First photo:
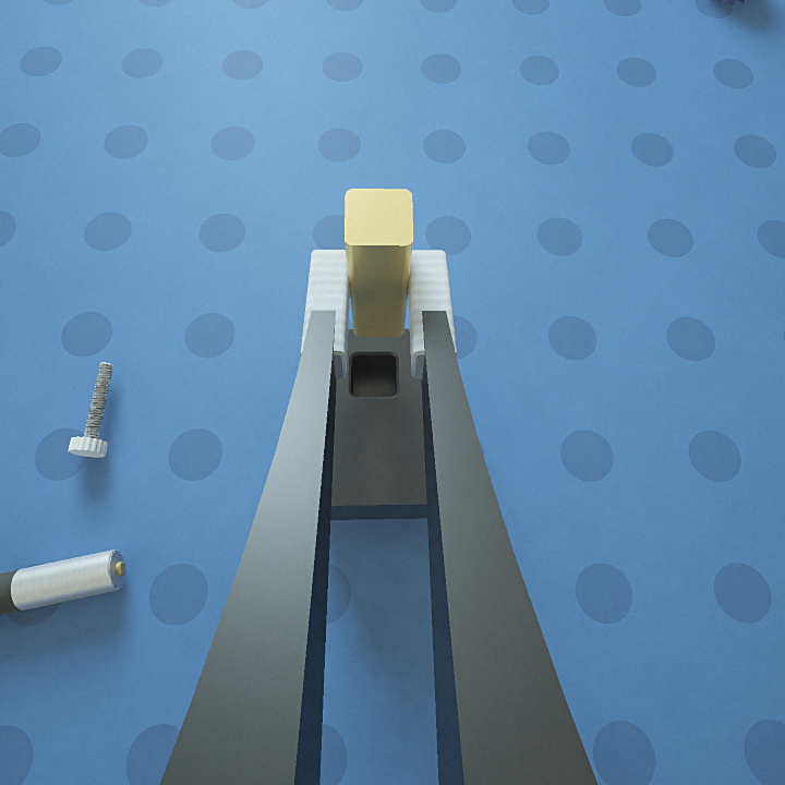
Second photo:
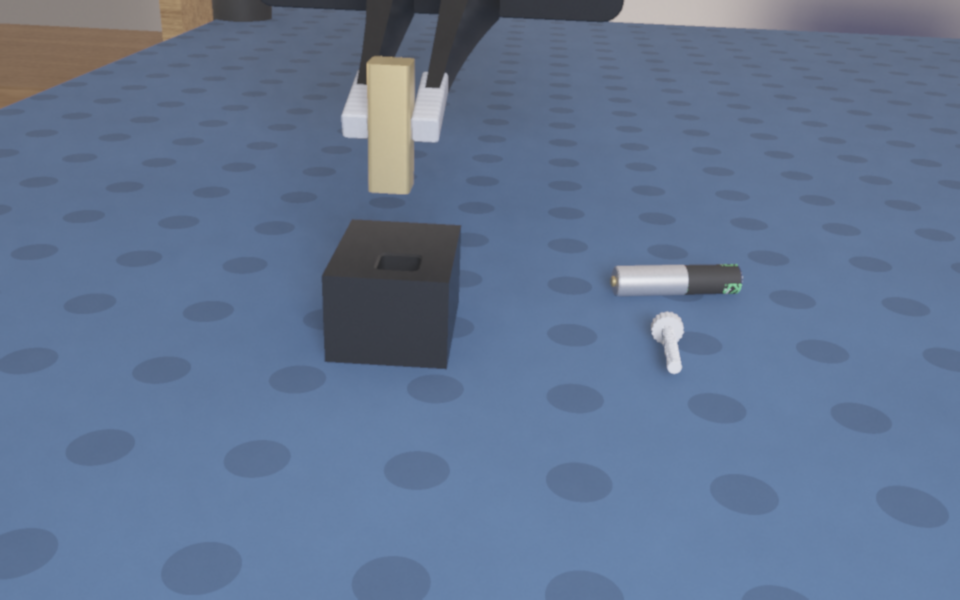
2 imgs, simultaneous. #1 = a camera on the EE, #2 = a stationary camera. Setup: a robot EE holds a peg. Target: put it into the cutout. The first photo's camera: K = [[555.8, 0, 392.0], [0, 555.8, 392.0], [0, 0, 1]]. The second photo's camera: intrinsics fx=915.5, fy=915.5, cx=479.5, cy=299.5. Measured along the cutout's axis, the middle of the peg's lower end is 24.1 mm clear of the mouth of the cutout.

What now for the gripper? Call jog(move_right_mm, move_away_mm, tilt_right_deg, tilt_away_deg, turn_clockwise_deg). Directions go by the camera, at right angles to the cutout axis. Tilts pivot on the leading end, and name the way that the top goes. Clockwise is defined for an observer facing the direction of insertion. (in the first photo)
jog(-1.4, -4.9, 0, 0, -1)

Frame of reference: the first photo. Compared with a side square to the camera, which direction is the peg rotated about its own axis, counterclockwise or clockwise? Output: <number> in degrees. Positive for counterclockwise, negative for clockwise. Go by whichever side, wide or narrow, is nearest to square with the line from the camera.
0
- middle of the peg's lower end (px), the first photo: (379, 313)
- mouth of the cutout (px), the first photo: (373, 374)
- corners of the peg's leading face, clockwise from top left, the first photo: (354, 291), (403, 291), (404, 336), (353, 336)
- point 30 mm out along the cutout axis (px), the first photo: (372, 321)
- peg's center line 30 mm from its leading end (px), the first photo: (378, 231)
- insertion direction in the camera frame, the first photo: [-0.02, 0.34, 0.94]
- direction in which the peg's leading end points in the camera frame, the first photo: [-0.02, 0.34, 0.94]
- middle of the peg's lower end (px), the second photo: (391, 186)
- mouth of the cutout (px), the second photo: (398, 261)
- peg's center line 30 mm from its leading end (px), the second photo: (391, 76)
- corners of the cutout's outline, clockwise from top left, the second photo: (381, 253), (421, 255), (416, 270), (375, 268)
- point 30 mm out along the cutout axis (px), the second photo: (398, 161)
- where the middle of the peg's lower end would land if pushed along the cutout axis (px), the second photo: (391, 267)
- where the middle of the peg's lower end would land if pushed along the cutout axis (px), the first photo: (379, 357)
